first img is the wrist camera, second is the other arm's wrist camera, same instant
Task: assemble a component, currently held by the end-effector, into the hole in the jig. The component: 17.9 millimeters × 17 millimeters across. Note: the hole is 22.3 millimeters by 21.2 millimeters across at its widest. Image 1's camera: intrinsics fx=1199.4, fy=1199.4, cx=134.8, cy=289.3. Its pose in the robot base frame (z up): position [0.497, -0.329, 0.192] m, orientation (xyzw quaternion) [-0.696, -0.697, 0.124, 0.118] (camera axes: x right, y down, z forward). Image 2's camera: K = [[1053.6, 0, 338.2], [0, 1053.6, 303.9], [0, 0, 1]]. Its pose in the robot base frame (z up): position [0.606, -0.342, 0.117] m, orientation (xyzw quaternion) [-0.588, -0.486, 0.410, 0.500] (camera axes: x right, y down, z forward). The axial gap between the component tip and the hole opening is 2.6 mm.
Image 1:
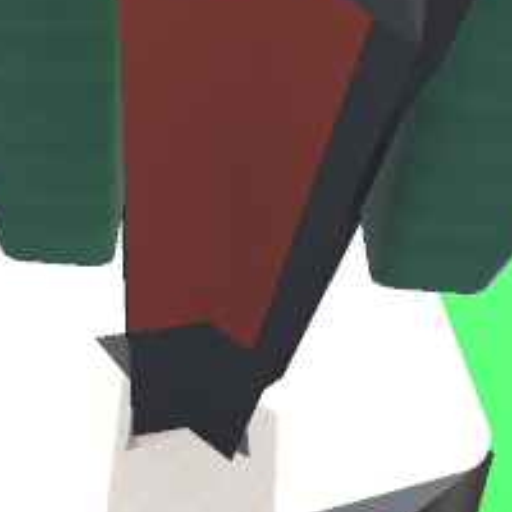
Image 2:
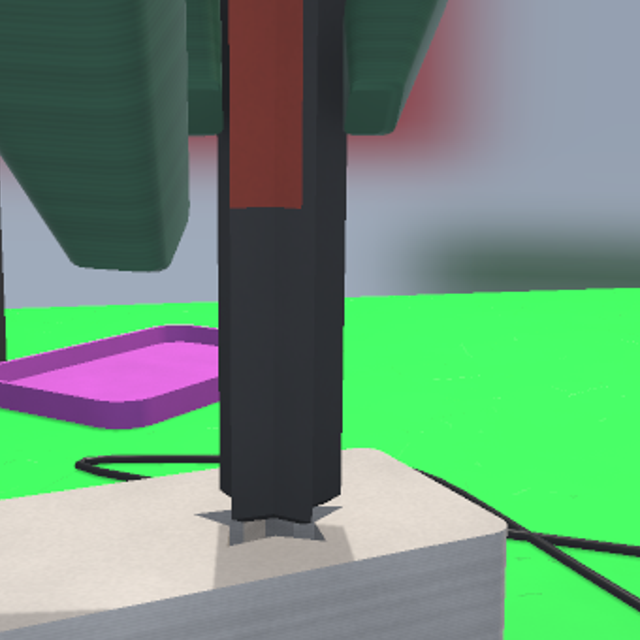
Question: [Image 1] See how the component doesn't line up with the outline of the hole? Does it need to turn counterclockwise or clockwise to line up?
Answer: counterclockwise
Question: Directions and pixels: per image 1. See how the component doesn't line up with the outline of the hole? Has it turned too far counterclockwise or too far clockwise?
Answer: clockwise
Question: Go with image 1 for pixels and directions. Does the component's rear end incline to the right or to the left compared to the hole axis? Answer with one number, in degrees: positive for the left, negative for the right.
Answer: -1
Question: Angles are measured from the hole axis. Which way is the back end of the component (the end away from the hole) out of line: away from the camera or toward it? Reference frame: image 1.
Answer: Toward it
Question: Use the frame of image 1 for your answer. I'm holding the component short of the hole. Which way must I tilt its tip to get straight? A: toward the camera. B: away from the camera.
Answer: A
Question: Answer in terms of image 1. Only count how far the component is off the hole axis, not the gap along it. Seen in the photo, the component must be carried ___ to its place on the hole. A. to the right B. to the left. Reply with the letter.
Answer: B
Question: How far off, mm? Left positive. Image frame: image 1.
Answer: -1.0 mm
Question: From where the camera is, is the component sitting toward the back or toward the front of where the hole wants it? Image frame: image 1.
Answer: front
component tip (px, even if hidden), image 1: (197, 385)
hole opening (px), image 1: (190, 372)
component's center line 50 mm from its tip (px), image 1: (229, 229)
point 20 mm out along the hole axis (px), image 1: (197, 316)
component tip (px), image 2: (277, 507)
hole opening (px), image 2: (271, 519)
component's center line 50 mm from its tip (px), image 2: (279, 157)
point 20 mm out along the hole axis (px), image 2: (270, 386)
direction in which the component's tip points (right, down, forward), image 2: [-0.02, 0.98, 0.20]
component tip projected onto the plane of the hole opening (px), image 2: (277, 524)
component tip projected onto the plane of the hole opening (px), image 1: (196, 391)
